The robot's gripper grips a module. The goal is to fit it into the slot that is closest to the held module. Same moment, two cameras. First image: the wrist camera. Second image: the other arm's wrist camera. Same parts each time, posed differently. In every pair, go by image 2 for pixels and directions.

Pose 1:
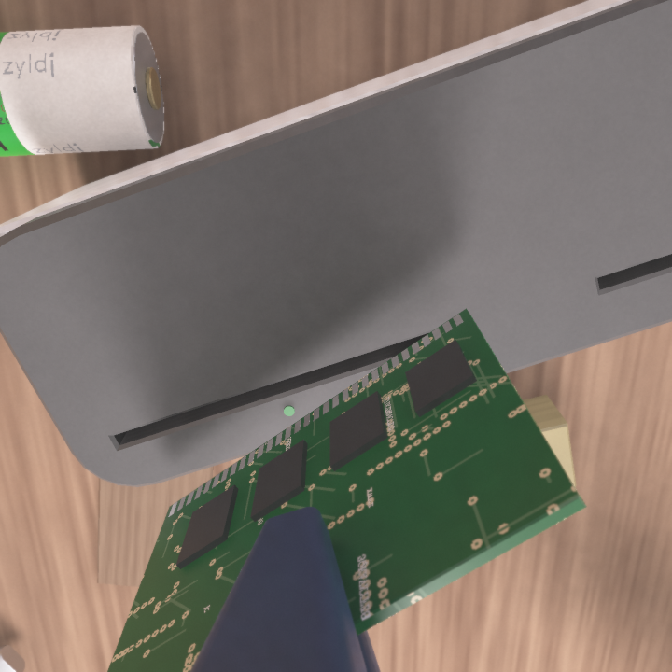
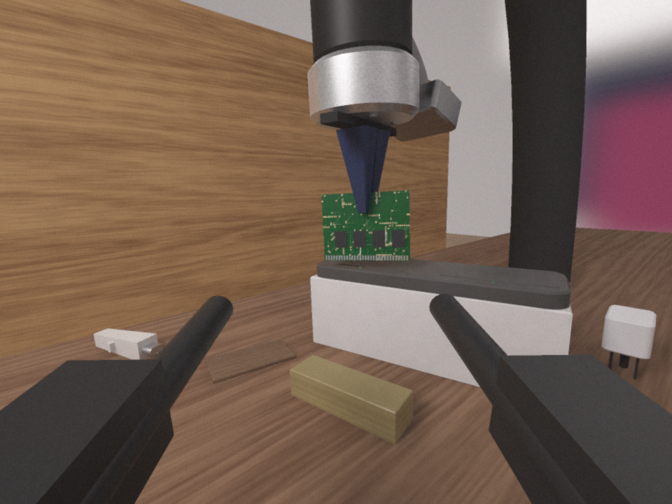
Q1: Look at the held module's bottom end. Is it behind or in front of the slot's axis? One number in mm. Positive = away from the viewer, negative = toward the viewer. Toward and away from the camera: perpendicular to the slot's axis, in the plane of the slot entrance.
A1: -5.6
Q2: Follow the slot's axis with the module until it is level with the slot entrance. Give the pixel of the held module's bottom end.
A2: (366, 268)
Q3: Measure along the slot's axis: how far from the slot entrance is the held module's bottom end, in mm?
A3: 6.0 mm

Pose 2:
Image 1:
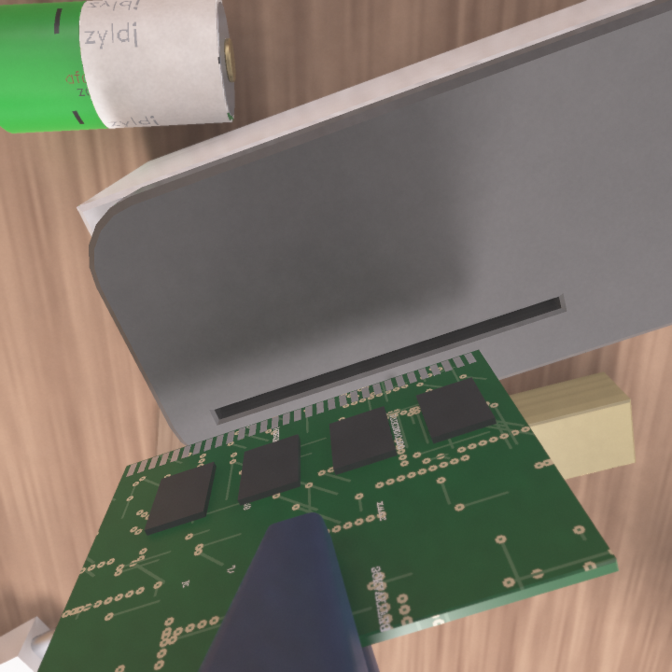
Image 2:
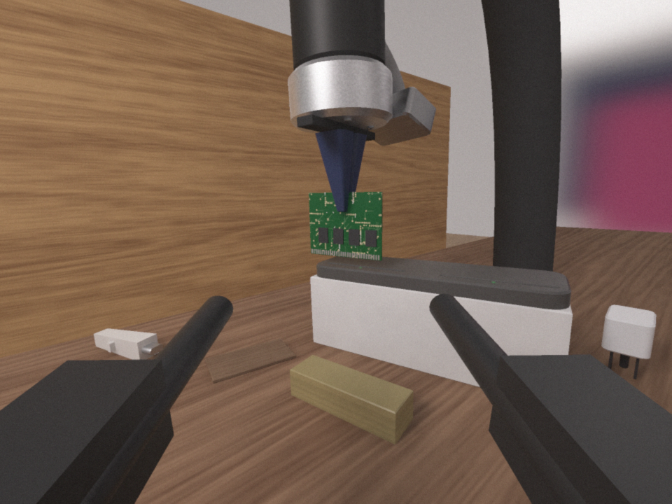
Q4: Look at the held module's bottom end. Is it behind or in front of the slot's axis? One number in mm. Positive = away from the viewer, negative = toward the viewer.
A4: 7.1
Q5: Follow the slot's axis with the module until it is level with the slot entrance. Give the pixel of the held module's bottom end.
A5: (344, 264)
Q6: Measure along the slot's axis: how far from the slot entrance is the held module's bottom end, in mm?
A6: 6.5 mm

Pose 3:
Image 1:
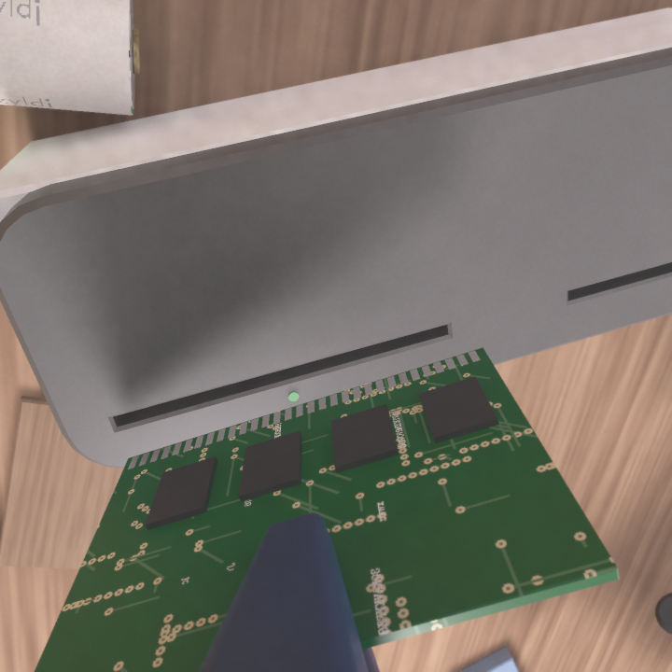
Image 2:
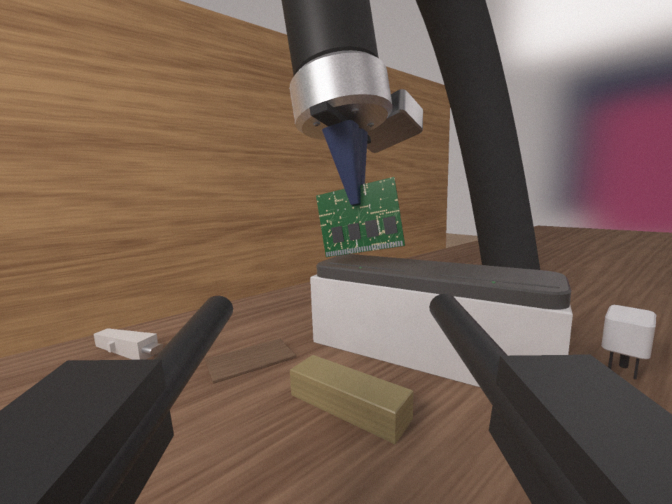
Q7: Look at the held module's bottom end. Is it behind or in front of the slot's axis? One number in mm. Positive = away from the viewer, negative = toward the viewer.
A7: -0.1
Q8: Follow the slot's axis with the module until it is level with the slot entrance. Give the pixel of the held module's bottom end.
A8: (363, 266)
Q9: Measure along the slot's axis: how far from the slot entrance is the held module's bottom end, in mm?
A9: 11.5 mm
